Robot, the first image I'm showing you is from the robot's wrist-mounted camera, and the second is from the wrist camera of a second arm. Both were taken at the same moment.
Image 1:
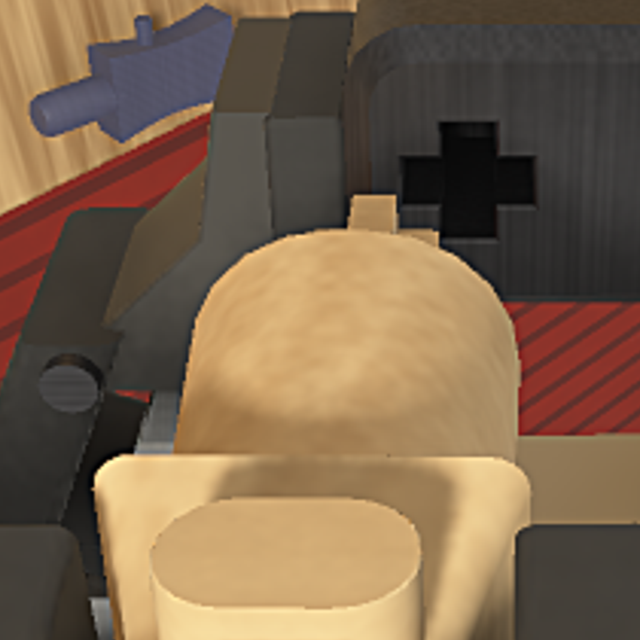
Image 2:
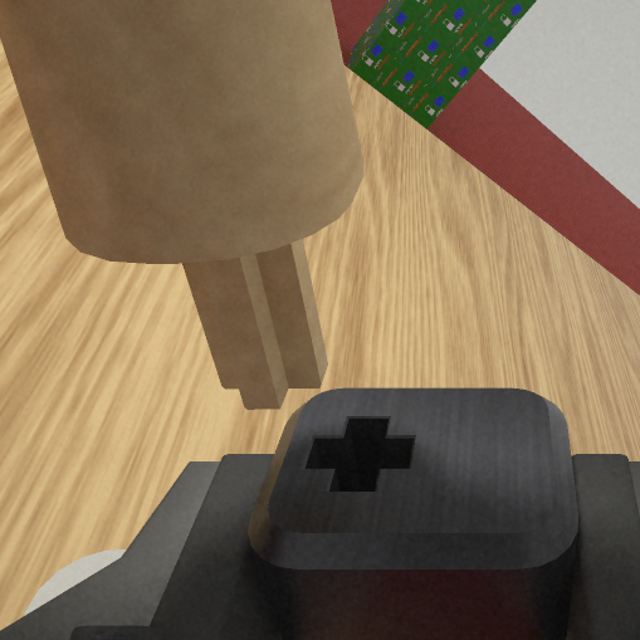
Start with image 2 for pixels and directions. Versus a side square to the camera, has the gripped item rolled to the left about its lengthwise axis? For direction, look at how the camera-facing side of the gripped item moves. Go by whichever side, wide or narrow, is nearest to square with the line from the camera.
Yes

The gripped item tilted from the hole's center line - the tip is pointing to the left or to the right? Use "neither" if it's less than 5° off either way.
neither

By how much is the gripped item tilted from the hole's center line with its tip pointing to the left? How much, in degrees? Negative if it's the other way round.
-1

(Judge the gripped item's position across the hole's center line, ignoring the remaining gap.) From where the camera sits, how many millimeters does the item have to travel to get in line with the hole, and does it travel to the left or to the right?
6 mm, to the right

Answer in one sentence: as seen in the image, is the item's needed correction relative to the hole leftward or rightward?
Its needed correction is rightward.

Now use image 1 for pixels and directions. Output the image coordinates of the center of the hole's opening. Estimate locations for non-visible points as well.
(468, 182)

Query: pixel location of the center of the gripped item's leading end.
(377, 248)

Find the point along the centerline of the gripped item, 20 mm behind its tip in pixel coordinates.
(352, 430)

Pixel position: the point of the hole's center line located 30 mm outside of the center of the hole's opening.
(466, 442)

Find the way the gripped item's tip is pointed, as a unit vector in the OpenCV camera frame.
[0.01, -0.48, 0.88]

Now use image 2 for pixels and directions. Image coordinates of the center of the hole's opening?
(360, 451)

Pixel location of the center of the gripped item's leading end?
(277, 378)

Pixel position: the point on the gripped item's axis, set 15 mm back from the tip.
(233, 211)

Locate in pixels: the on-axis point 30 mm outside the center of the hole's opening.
(306, 120)

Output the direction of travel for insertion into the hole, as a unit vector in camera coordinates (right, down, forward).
[0.00, 0.82, 0.58]

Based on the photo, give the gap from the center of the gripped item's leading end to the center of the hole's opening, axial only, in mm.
9

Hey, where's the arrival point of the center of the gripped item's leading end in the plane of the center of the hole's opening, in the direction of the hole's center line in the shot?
(295, 453)

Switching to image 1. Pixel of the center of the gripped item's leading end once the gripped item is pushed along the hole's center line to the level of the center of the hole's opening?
(383, 186)

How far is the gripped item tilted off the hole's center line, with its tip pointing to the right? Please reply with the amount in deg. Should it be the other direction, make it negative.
1
